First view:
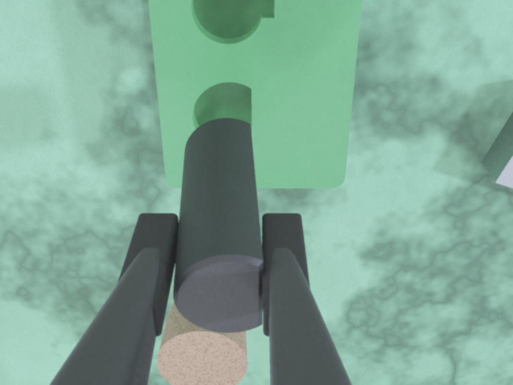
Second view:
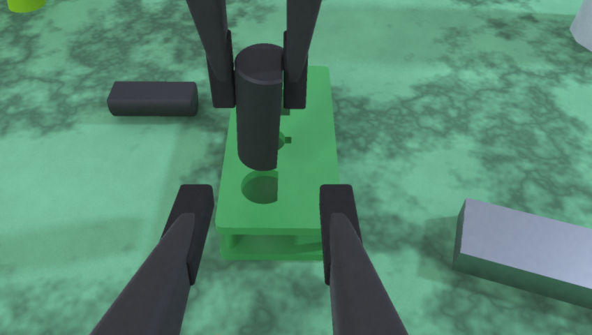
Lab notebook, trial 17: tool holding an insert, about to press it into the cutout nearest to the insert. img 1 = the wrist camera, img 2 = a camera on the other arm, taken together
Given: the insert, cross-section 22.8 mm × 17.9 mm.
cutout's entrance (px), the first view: (230, 117)
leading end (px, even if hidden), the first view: (226, 152)
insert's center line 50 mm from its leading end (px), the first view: (230, 290)
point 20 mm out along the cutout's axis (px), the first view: (227, 147)
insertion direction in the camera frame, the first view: [0.00, -0.52, 0.85]
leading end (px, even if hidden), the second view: (262, 152)
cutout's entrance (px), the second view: (264, 185)
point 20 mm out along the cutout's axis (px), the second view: (263, 157)
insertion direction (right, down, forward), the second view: [-0.02, 0.69, 0.73]
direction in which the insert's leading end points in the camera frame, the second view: [-0.08, 0.60, 0.79]
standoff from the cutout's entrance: 23.0 mm
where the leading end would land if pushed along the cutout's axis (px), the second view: (264, 185)
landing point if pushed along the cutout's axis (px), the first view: (230, 117)
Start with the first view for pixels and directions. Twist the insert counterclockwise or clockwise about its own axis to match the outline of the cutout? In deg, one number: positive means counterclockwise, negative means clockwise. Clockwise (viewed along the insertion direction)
0
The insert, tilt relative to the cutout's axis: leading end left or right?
left
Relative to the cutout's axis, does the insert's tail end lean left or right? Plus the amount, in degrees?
right, 4 degrees
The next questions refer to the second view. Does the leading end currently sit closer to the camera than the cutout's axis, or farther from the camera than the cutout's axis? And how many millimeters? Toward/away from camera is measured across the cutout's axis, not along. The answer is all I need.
farther, 0.1 mm
